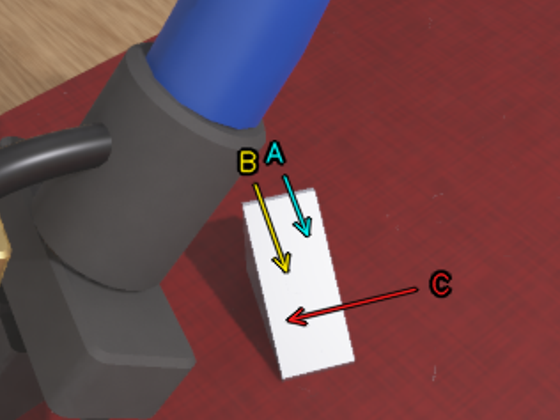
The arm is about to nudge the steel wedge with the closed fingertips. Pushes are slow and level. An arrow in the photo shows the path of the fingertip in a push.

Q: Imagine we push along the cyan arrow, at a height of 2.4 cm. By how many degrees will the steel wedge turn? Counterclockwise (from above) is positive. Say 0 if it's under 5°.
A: -18
